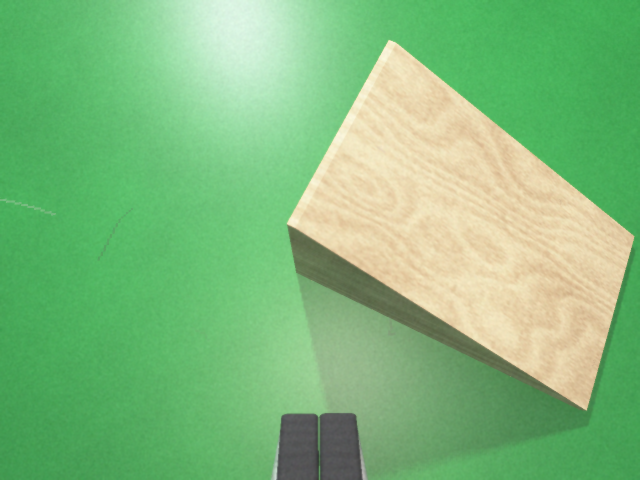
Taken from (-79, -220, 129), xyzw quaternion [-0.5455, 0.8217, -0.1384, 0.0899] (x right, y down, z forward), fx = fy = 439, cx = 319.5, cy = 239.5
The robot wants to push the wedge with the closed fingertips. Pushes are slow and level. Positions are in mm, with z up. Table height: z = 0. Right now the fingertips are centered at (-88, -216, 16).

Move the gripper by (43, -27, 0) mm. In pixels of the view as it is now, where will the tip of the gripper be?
(349, 235)

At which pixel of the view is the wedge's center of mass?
(437, 222)

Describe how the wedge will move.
It slides, and turns clockwise by about 20° (seen from above).

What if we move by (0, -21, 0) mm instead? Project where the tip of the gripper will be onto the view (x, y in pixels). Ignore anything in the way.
(400, 398)
